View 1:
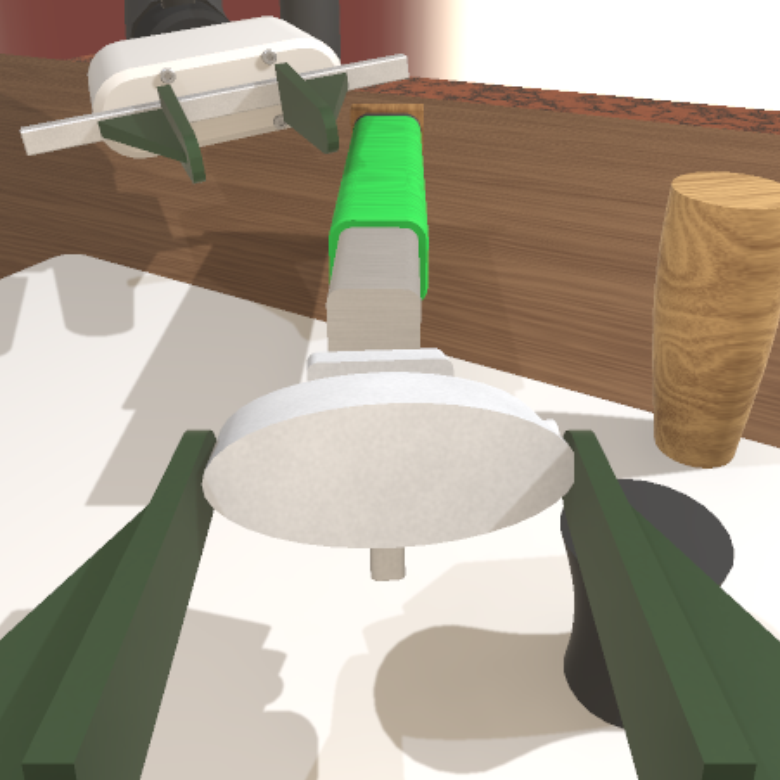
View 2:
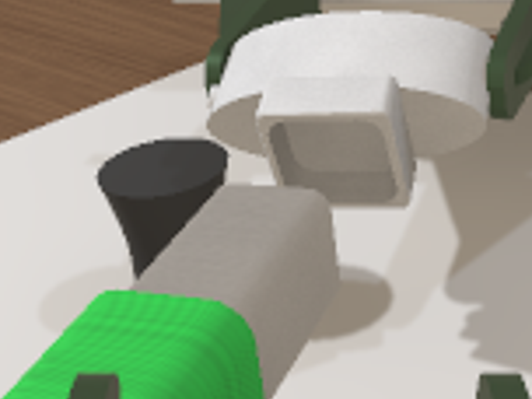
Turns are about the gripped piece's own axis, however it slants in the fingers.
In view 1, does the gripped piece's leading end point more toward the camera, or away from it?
away

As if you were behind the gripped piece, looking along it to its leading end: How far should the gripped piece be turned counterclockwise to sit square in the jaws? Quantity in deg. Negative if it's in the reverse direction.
-1
